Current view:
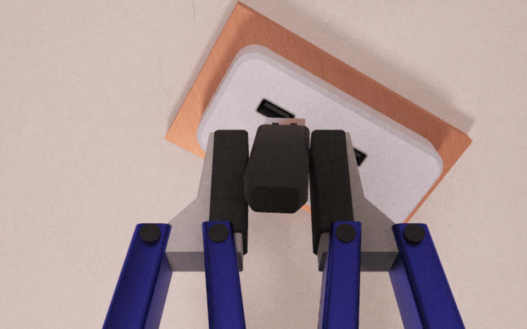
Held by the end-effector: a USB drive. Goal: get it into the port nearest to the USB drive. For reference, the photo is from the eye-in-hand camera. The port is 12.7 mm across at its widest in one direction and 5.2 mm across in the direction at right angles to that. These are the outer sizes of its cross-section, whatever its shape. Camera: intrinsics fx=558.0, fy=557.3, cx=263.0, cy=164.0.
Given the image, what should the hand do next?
Tilt the USB drive's rear end 5° to the right and 3° further from the camera, pivoting on its tip. Roll it 30° clockwise, as seen from its rear end. Shift the USB drive 2.8 mm to the left and 5.0 mm further from the camera. Then guide it straight in.
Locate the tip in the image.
(285, 124)
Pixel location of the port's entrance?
(275, 113)
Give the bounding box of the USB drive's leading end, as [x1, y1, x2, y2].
[265, 117, 305, 132]
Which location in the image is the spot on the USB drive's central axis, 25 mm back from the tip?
(280, 156)
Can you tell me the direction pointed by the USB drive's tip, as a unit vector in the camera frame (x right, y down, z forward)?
[0.08, -0.39, 0.92]
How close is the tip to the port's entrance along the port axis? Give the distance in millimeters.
24.4 mm
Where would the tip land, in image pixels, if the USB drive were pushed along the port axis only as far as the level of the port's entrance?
(282, 98)
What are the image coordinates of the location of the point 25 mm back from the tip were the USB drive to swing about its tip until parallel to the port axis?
(288, 159)
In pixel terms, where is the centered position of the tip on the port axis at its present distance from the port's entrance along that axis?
(277, 140)
